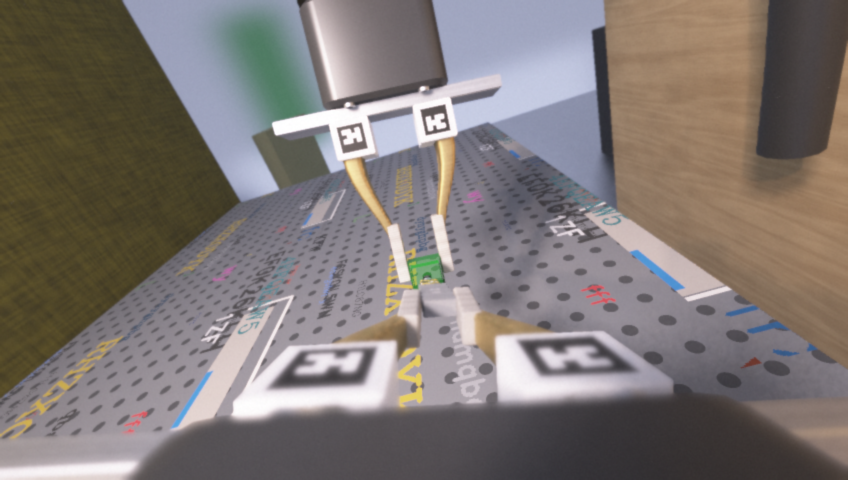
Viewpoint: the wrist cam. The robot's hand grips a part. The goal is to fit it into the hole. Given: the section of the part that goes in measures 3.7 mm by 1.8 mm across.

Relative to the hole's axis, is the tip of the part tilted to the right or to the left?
Left
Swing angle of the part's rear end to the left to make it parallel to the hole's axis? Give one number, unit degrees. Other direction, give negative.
2
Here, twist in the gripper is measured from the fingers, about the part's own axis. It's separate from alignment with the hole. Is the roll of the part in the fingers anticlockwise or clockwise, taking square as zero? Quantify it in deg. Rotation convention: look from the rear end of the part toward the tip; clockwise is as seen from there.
Unclear from this view: probably between 21 degrees clockwise and 10 degrees anticlockwise. A closer look or another angle would help.
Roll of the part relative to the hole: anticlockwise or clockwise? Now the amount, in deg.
Can't tell exactly from this view: somewhere between 30 degrees clockwise and 0 degrees. A closer look or another angle would help.
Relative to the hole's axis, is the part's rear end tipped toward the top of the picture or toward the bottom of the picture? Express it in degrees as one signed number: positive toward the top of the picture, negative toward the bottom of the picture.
2
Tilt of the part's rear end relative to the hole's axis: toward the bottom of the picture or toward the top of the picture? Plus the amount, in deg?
Up, 2 degrees
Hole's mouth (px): (427, 277)
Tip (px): (427, 279)
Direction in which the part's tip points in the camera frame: [-0.08, -0.05, 1.00]
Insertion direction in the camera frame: [-0.04, -0.09, 1.00]
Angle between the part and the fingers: 5 degrees
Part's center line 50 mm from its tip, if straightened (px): (433, 310)
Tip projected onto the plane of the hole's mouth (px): (427, 277)
